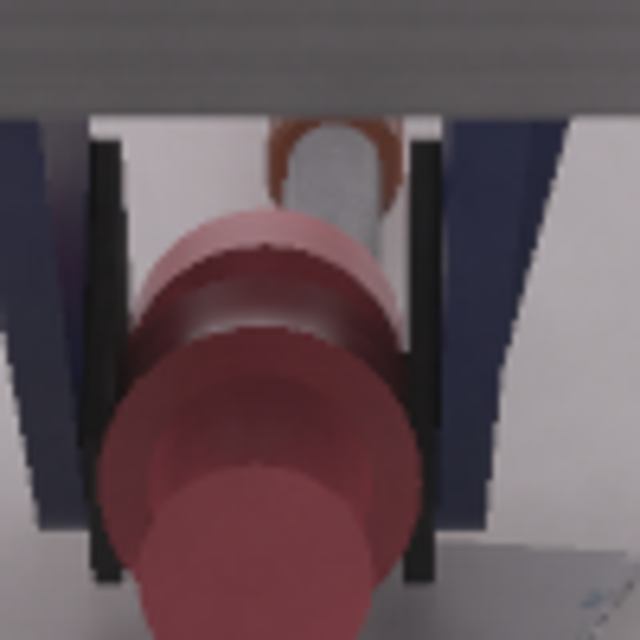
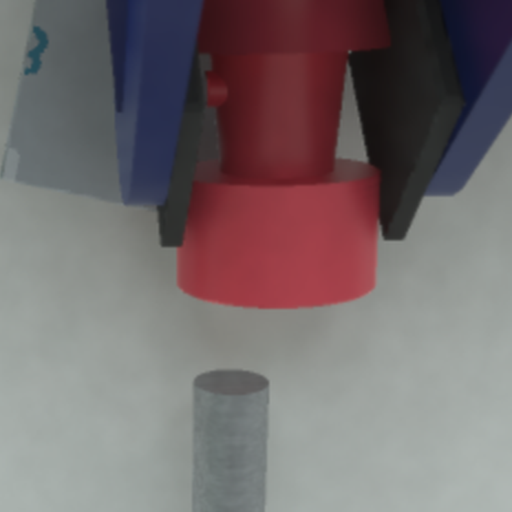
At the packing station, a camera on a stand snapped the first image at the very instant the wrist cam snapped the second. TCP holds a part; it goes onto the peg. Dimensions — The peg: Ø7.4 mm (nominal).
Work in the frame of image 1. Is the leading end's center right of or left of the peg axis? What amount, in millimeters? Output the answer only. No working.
Left, 4 mm
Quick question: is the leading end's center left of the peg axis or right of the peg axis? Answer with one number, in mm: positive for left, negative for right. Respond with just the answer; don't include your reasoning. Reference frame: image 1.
4
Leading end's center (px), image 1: (265, 344)
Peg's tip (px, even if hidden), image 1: (326, 312)
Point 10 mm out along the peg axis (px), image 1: (325, 342)
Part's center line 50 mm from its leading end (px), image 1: (256, 548)
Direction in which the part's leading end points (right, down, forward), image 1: [0.05, -0.39, 0.92]
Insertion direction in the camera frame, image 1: [0.06, -0.36, 0.93]
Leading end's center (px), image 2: (274, 284)
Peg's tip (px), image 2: (231, 381)
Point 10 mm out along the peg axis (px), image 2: (233, 283)
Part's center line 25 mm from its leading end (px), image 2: (279, 13)
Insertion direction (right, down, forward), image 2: [0.02, 0.95, 0.32]
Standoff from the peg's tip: 10 mm
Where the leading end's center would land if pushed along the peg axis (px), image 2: (271, 379)
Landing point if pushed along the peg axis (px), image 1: (268, 315)
